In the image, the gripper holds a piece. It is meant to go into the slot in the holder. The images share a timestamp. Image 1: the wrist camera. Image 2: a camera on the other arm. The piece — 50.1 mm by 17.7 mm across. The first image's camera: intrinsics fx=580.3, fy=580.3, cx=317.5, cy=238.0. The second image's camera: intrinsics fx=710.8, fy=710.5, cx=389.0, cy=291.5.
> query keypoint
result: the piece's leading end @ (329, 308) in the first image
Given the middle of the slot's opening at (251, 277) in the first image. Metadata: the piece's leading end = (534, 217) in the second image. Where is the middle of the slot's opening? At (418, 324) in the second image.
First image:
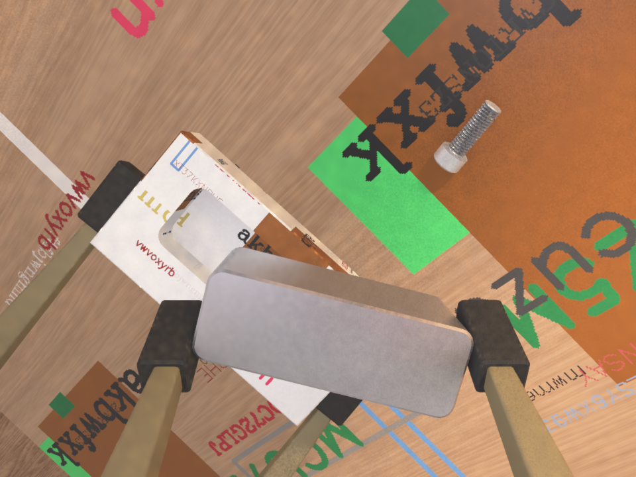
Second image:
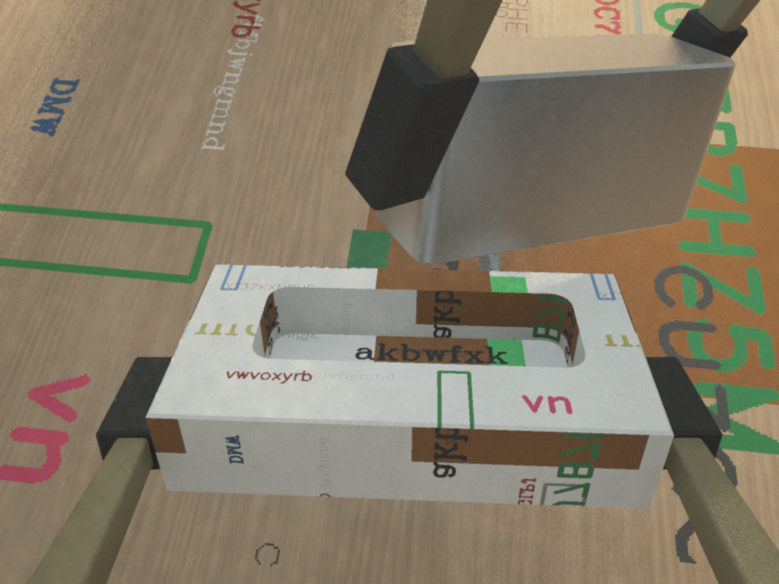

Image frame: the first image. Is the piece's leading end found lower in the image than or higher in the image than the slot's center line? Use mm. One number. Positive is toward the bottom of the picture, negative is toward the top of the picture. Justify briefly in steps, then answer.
Leading end at (329, 308), slot at (251, 277)
Gap along the axis ≈ 13.7 mm
Pushed straight in, it lands at (334, 294)
Its miss has a component of 15.1 px toward the bottom of the picture
Scale that way ≈ 3.89 px/mm
Offset = 15.1 / 3.89 = 3.9 mm
Answer: 3.9

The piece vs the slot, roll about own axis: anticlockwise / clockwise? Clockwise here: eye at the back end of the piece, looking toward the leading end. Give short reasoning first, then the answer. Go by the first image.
Across its leading end, its midline runs from (224, 281) to (433, 334)
Matched to the slot, that would run from (247, 237) to (409, 376)
So it's rolled about 27° anticlockwise
Answer: Anticlockwise

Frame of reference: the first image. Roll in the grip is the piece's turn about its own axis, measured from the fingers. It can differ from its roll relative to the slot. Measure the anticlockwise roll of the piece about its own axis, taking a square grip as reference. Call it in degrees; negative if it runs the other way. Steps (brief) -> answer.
Across its leading end, its midline runs from (224, 281) to (433, 334)
Square in the fingers, that would run from (221, 308) to (437, 308)
So it's rolled about 15° clockwise
Answer: -15

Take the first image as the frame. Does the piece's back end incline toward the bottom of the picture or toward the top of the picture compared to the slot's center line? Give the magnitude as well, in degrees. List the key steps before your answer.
Leading end at (329, 308)
20 mm back along its center line: (332, 335)
If it were straight, that would be at (322, 334)
The difference has a component of 0.8 px toward the bottom of the picture
At about 5.02 px/mm, that's 0.8 / 5.02 = 0.2 mm
Its back end leans asin(0.2 / 20) = 1° that way, so its leading end points toward the top of the picture
Answer: 1° down

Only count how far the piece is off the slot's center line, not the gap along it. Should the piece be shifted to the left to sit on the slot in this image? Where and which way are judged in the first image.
Yes

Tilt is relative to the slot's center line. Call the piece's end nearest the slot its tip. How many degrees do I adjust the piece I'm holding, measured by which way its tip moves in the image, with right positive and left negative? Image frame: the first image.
6°

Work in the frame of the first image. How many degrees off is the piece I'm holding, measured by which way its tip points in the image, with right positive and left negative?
-6°

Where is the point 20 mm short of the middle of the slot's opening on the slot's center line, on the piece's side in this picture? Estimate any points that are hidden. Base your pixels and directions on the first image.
(232, 296)

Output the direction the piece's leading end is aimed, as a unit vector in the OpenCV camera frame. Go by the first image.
[0.00, -0.14, 0.99]

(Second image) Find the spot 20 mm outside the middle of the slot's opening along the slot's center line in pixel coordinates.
(420, 215)

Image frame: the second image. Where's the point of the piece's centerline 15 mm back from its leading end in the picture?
(553, 128)

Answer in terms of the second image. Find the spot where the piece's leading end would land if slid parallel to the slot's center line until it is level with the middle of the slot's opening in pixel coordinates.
(525, 287)

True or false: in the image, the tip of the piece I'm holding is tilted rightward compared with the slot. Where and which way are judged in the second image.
False

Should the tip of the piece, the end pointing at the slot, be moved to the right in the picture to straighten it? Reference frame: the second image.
Yes

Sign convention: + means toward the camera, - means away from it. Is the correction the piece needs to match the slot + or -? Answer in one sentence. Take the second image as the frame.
The correction is +.
